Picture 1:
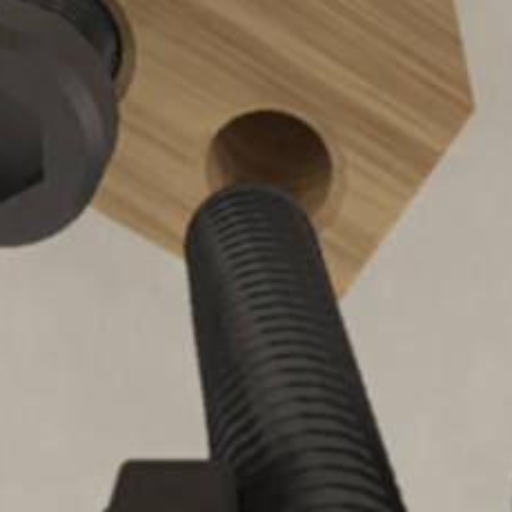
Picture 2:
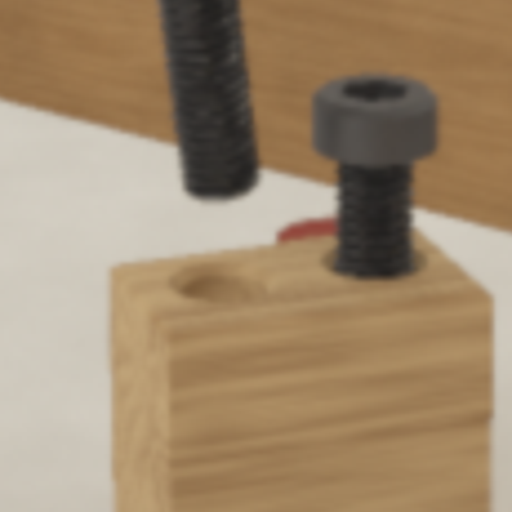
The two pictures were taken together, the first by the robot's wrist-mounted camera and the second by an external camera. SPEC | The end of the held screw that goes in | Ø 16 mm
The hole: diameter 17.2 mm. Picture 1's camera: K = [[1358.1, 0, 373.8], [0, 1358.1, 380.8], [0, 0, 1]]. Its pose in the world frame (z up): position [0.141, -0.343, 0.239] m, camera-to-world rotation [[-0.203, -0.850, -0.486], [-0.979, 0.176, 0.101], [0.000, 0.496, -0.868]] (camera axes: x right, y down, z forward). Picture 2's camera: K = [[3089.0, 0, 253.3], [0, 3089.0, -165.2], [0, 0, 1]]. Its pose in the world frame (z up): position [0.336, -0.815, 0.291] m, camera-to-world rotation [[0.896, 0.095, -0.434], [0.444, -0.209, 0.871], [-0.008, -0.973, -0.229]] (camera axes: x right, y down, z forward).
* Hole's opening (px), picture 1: [267, 177]
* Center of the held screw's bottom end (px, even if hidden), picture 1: [249, 241]
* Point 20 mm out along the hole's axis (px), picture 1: [256, 238]
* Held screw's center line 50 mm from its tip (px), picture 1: [299, 467]
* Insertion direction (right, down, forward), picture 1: [0.00, -0.50, 0.87]
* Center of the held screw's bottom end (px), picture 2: [221, 185]
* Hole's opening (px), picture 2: [222, 281]
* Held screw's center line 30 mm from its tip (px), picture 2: [204, 43]
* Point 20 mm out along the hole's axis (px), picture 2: [221, 183]
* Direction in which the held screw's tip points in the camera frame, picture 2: [0.11, 0.93, 0.36]
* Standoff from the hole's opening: 19.3 mm
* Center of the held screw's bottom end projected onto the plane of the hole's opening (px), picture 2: [223, 279]
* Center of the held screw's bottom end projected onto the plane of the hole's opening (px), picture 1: [261, 181]
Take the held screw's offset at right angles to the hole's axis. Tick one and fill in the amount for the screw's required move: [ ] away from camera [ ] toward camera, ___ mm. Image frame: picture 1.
Toward camera, 0.8 mm
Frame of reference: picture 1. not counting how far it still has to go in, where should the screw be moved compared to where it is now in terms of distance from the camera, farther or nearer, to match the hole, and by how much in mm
nearer, 0.8 mm
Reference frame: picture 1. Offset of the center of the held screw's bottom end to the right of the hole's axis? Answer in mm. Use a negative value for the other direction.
-0.7
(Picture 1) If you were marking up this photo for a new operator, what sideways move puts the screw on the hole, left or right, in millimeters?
Right, 0.7 mm
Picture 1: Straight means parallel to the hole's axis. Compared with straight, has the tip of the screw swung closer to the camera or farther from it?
farther
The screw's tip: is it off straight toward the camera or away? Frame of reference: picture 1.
Away, by 2.3°.
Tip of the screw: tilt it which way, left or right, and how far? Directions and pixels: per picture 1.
9.4° to the right
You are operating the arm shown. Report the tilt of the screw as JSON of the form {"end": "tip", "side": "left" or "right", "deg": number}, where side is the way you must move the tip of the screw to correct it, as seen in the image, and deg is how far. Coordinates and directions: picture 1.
{"end": "tip", "side": "right", "deg": 9.4}
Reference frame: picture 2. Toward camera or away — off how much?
1.1 mm away from the camera.
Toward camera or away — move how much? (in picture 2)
1.1 mm toward the camera.
